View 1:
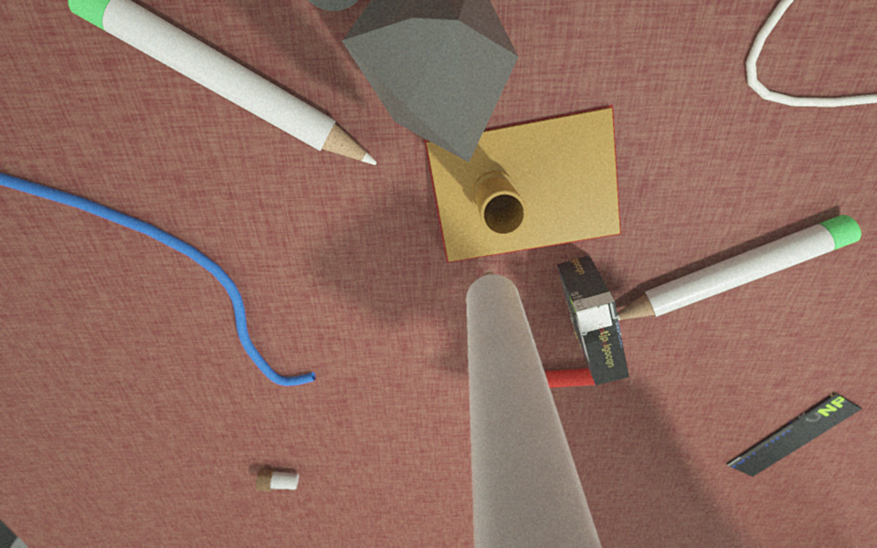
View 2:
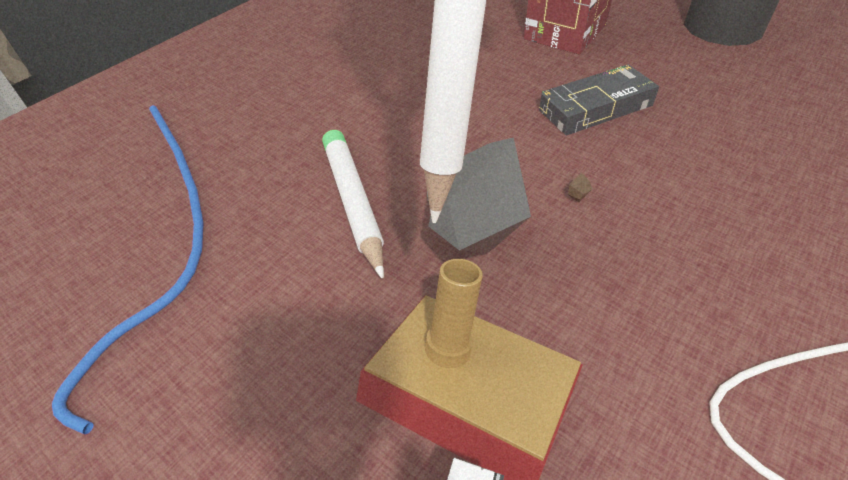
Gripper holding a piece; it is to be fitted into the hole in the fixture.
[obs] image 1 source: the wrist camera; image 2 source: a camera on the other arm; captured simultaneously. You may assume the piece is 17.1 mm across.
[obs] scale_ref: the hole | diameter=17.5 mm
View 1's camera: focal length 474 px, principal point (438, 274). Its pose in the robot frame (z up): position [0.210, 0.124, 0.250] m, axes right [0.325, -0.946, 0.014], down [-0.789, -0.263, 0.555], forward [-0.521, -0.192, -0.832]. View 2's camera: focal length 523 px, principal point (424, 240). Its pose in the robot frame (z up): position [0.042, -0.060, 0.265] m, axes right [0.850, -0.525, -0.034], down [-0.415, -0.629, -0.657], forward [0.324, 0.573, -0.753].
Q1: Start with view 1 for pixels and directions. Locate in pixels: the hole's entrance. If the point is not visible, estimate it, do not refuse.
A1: (503, 214)
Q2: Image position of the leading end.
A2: (487, 272)
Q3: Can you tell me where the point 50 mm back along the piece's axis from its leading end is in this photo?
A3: (497, 328)
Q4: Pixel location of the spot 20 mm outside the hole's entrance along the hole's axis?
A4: (508, 224)
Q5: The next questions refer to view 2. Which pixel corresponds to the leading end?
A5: (434, 221)
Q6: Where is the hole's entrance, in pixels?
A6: (461, 271)
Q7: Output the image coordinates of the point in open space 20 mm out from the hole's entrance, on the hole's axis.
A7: (467, 237)
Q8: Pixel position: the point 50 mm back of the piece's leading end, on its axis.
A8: (447, 111)
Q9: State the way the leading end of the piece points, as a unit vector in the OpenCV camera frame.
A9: [-0.09, 0.82, 0.57]
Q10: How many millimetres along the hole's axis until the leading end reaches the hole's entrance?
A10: 32 mm
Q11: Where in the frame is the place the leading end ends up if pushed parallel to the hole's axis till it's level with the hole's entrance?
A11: (427, 278)
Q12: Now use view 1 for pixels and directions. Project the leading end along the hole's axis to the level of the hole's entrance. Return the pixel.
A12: (483, 249)
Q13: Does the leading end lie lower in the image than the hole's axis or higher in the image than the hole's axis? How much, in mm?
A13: Lower, 16 mm
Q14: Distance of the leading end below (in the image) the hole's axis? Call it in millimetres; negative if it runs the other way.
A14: 16
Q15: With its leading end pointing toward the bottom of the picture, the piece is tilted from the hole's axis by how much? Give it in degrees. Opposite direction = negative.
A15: 0.2
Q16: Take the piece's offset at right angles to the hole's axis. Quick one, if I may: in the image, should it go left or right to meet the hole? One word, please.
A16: right
